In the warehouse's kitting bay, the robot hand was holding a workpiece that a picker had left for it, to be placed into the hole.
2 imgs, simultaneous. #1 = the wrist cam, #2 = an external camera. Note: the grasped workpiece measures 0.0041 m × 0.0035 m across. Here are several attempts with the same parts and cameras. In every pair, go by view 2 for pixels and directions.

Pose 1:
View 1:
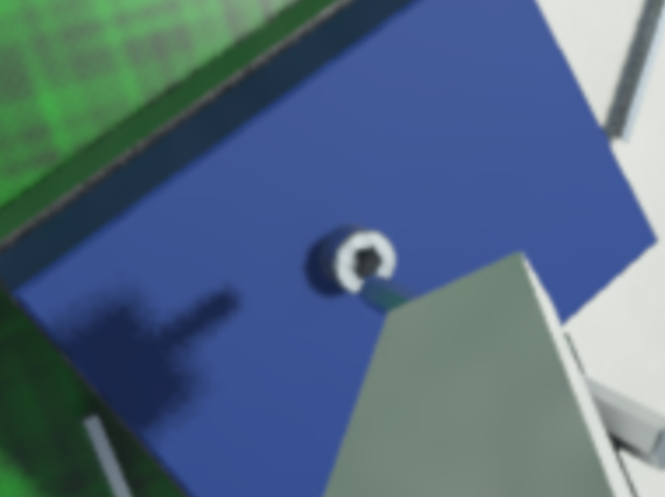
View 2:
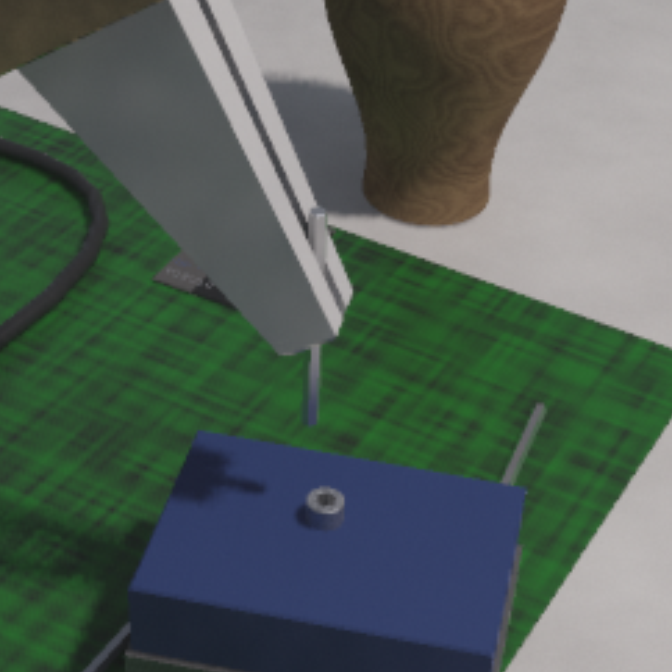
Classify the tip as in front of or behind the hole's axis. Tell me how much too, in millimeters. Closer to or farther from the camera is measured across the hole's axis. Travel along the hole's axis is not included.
6 mm behind
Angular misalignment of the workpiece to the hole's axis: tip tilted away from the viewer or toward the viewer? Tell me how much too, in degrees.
0 degrees
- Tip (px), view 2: [309, 421]

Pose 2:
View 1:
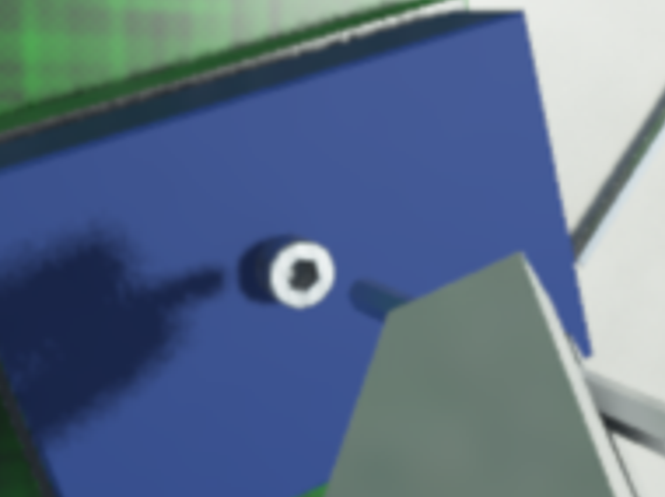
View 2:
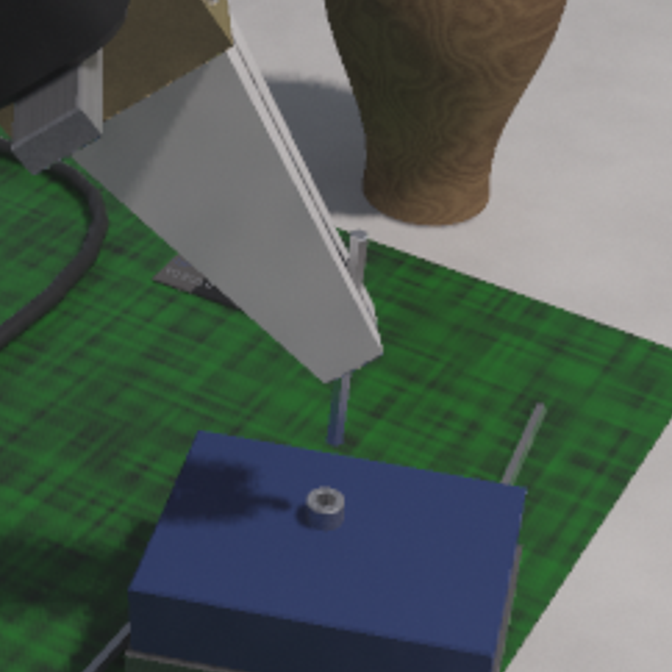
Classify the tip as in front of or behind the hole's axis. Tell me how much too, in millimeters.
1 mm behind
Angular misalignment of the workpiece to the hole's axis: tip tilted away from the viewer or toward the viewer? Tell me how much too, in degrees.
1 degree away
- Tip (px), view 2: [334, 441]

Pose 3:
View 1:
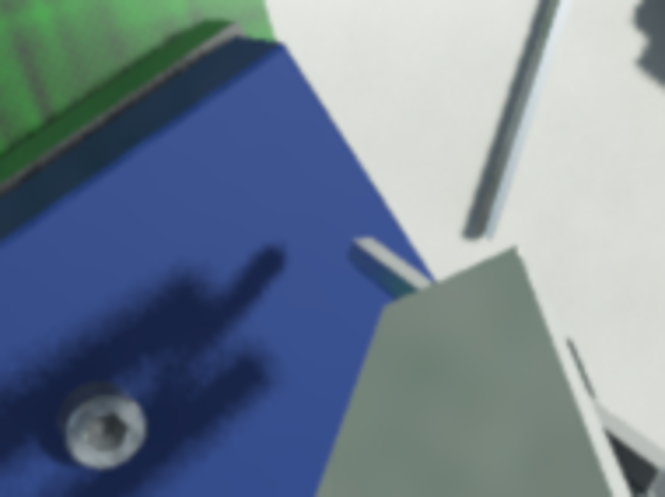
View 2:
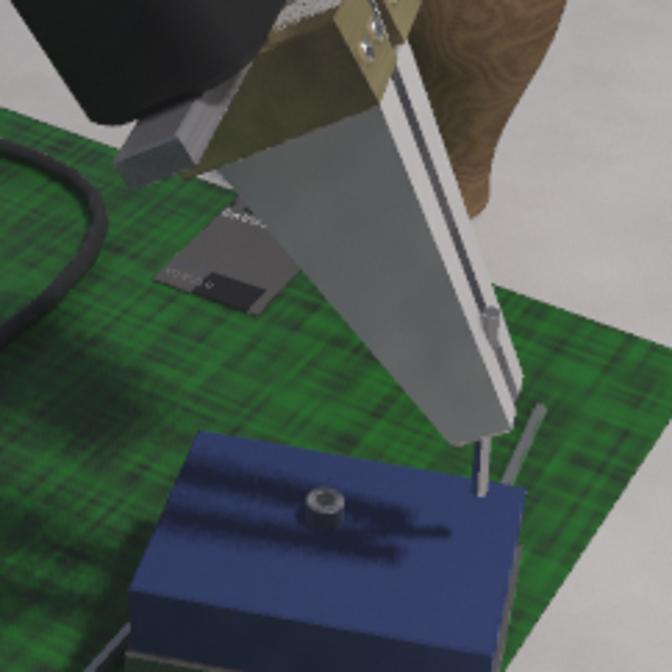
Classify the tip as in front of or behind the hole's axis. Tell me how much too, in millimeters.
2 mm in front
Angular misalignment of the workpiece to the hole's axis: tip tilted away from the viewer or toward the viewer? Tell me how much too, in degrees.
8 degrees away
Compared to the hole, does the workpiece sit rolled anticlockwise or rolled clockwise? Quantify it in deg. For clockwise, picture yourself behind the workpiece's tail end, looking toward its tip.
1 degree anticlockwise
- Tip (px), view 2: [479, 491]

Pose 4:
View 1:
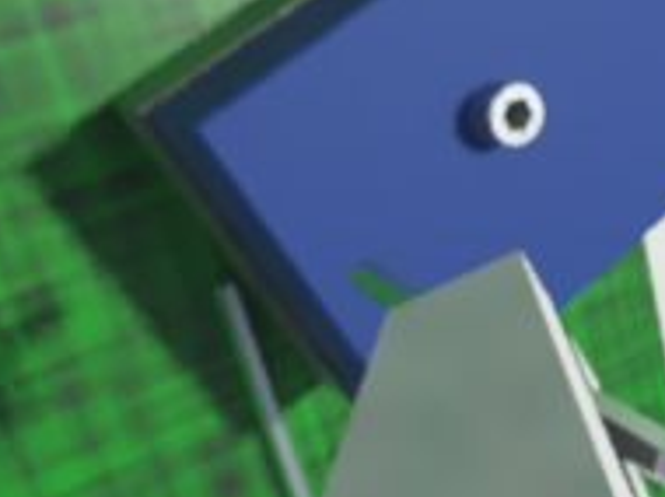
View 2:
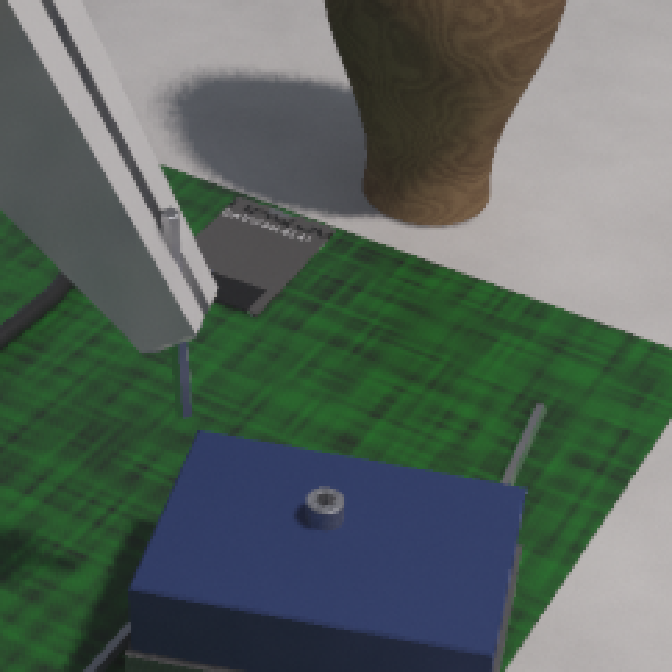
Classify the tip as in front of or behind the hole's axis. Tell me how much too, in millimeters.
11 mm behind
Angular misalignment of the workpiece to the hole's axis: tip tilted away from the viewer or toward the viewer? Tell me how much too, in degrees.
3 degrees away
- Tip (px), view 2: [184, 413]
